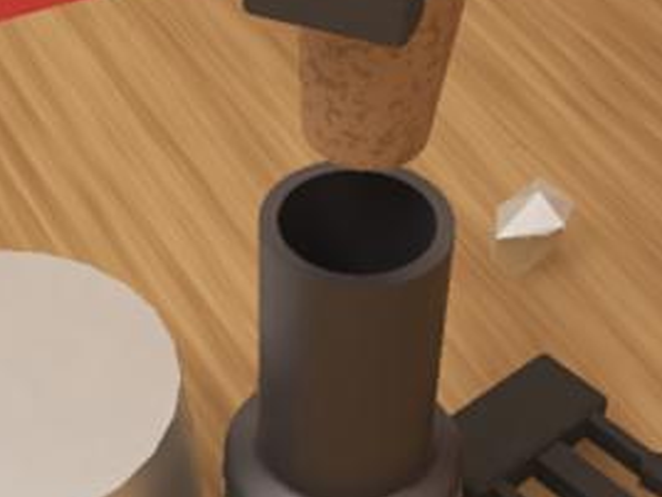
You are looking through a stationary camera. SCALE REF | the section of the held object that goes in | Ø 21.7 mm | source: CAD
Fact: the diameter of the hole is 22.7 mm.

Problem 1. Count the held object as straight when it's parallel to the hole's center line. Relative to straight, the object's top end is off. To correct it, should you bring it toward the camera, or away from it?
away

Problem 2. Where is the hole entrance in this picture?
[357, 220]

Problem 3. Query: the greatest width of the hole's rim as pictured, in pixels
161 px

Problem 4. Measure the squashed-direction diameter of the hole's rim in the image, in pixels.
105 px

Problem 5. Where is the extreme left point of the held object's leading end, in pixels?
[301, 121]

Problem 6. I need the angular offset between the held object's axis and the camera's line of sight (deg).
49°

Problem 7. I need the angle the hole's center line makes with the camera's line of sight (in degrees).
49°

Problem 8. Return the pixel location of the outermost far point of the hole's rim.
[360, 169]

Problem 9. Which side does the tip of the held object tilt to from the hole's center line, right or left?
left

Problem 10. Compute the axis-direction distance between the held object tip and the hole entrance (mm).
11.4 mm

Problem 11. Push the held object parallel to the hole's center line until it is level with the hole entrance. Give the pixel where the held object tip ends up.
[361, 190]

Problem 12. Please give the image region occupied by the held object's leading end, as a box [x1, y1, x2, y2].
[301, 85, 429, 170]

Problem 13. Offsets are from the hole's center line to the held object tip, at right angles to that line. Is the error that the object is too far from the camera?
Yes

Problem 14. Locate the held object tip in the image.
[365, 127]
